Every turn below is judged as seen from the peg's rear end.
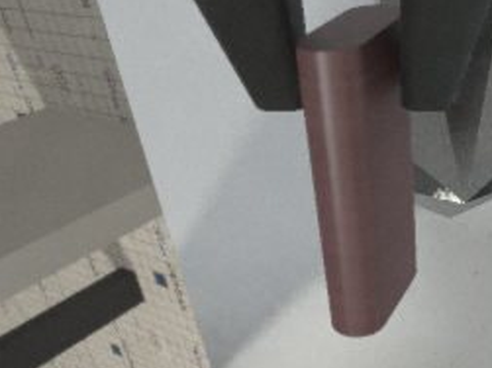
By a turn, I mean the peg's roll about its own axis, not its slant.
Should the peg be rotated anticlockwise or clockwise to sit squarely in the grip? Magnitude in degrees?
anticlockwise, 19 degrees
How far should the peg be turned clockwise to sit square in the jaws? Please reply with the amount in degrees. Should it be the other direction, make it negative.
-19
